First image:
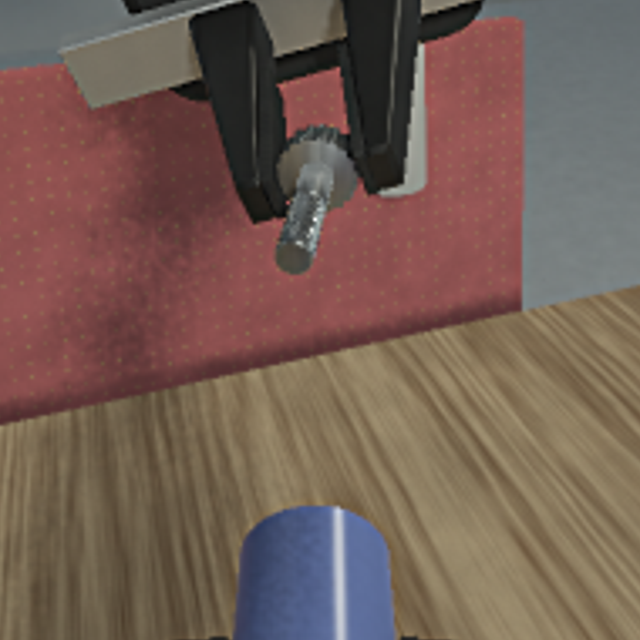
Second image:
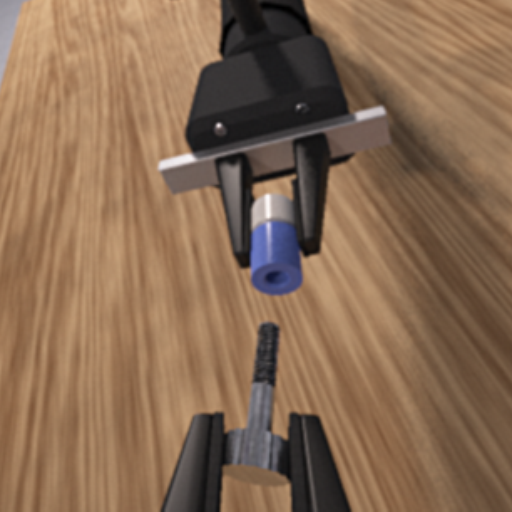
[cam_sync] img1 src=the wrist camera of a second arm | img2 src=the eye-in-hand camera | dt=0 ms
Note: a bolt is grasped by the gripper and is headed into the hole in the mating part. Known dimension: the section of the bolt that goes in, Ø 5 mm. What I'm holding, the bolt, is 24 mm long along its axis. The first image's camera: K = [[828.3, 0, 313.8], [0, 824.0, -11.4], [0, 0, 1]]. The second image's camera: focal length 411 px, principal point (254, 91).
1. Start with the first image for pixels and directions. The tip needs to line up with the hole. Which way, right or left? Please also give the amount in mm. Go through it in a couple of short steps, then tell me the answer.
Tip at (293, 258), hole at (314, 559)
Gap along the axis ≈ 23.9 mm
Pushed straight in, it lands at (287, 423)
Its miss has a component of 29.2 px left
Scale that way ≈ 10.25 px/mm
Offset = 29.2 / 10.25 = 2.8 mm
So: 2.8 mm right

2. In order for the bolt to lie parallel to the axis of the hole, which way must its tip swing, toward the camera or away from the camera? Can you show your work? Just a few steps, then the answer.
Tip at (293, 258)
20 mm back along its center line: (317, 175)
If it were straight, that would be at (296, 168)
The difference has a component of 4.9 px away from the camera
At about 5.98 px/mm, that's 4.9 / 5.98 = 0.8 mm
Its back end leans asin(0.8 / 20) = 2° that way, so its tip points toward the camera
So: away

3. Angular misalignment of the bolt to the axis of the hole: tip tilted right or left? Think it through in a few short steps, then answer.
Tip at (293, 258)
20 mm back along its center line: (317, 175)
If it were straight, that would be at (296, 168)
The difference has a component of 20.8 px right
At about 6.96 px/mm, that's 20.8 / 6.96 = 3.0 mm
Its back end leans asin(3.0 / 20) = 9° that way, so its tip points left
So: left

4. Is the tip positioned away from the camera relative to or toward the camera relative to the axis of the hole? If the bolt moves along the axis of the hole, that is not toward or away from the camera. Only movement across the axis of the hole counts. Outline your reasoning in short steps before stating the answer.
The first image: tip at (293, 258), hole at (314, 559)
The second image: tip at (269, 327), hole at (276, 279)
Let g be the gap along the axis, d the offset away from the first image's camera, and s the offset to the right in the first image
s ≈ -2.8 mm
In the first image it looks 30.0 mm out along the axis: 0.82 g - 0.58 d - 0.01 s = 30.0
In the second image it looks 9.3 mm out along the axis: 0.82 g + 0.55 d + 0.15 s = 9.3
Solving: g = 23.9 mm, d = -17.9 mm
So: toward
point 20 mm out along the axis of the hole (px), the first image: (314, 400)
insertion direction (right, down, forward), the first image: [0.00, 0.34, -0.94]
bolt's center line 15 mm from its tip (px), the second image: (261, 409)
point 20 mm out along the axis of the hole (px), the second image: (280, 352)
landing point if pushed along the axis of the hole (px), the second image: (267, 237)

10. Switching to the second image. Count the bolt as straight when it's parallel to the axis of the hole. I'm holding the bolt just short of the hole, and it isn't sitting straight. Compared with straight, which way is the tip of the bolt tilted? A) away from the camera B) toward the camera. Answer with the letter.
B

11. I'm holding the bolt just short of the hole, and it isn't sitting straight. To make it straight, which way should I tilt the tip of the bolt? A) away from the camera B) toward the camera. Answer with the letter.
A
